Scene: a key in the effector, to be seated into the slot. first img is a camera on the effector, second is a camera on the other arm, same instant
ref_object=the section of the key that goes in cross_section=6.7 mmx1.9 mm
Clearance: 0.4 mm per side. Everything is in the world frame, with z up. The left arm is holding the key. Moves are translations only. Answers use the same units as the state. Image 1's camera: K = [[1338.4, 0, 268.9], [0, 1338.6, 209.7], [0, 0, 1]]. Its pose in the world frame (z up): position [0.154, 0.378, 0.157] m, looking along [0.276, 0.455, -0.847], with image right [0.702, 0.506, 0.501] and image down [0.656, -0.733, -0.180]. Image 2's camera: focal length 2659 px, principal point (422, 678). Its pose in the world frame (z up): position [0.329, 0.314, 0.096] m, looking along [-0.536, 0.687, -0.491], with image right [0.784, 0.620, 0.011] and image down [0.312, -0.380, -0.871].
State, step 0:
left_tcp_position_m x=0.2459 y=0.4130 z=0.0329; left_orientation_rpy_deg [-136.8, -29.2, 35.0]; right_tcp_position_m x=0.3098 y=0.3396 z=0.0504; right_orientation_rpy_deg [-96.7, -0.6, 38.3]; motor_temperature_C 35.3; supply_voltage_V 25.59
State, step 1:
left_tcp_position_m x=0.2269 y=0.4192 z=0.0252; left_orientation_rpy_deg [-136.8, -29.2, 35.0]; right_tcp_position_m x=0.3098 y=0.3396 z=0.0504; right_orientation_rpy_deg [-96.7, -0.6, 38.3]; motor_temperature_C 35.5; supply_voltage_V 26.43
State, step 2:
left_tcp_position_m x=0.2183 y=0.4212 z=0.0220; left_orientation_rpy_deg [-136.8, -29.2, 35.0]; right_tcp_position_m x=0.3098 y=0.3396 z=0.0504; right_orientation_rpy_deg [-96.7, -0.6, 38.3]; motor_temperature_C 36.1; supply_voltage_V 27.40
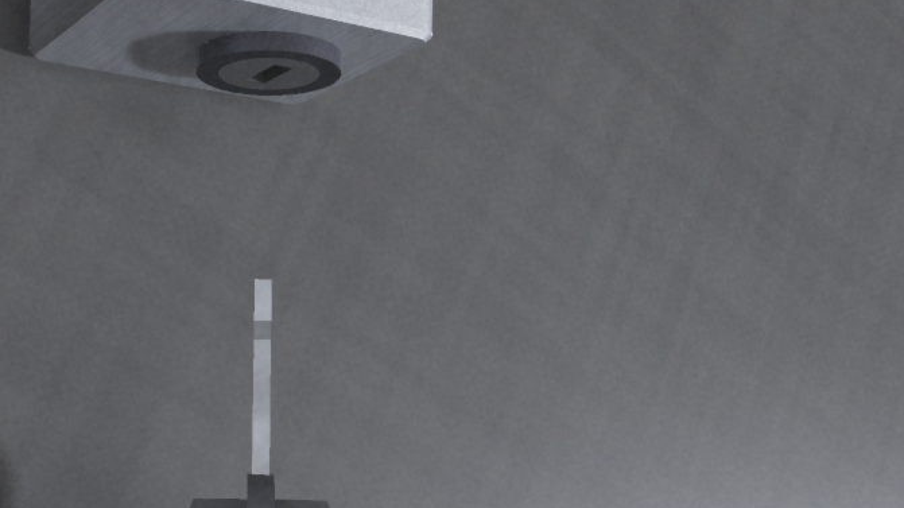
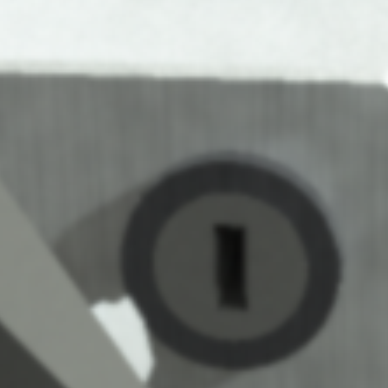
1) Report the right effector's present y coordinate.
0.3396
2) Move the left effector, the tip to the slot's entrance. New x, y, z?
x=0.2060 y=0.4461 z=0.0154
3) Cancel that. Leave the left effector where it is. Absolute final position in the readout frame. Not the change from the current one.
x=0.2183 y=0.4212 z=0.0220
